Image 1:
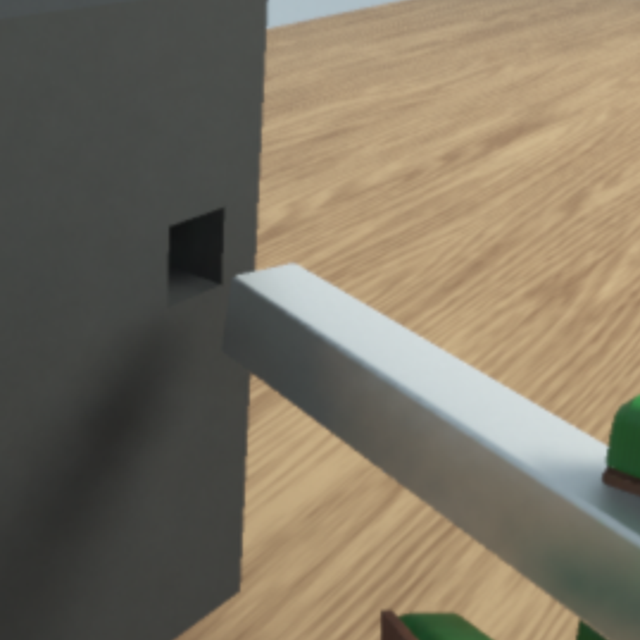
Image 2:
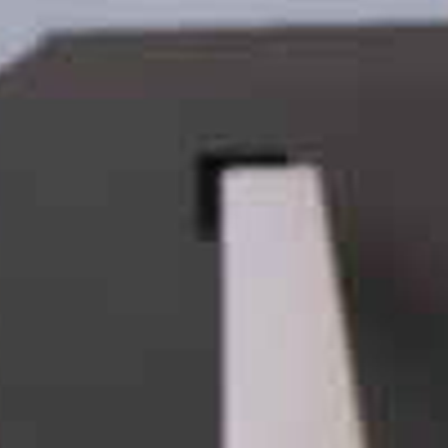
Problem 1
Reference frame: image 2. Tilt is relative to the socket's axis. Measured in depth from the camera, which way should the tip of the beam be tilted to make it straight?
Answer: Away from the camera

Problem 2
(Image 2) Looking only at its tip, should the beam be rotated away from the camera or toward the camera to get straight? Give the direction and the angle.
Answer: Away from the camera, 10°

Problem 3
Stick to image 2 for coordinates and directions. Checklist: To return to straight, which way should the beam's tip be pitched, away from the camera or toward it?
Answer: The tip should be pitched 10° away from the camera.

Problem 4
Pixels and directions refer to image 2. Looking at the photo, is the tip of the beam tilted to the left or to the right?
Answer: To the left.

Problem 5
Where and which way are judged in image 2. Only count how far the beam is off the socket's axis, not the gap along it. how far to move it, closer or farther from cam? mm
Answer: farther, 2.1 mm

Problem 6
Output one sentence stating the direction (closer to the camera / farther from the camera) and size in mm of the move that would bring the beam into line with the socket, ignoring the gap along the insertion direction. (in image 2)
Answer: Move it 2.1 mm farther from the camera.

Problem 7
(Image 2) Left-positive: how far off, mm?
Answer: -3.8 mm
